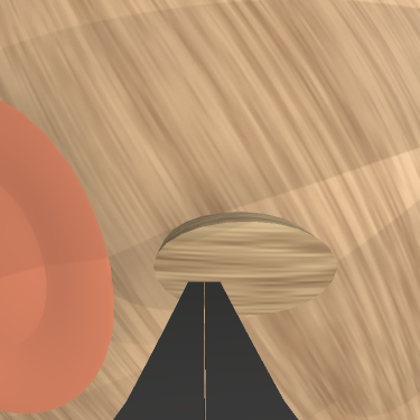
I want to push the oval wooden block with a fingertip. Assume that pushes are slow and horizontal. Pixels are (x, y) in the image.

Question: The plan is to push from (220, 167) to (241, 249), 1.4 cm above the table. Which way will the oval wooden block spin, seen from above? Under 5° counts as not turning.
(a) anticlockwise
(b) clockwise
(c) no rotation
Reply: c
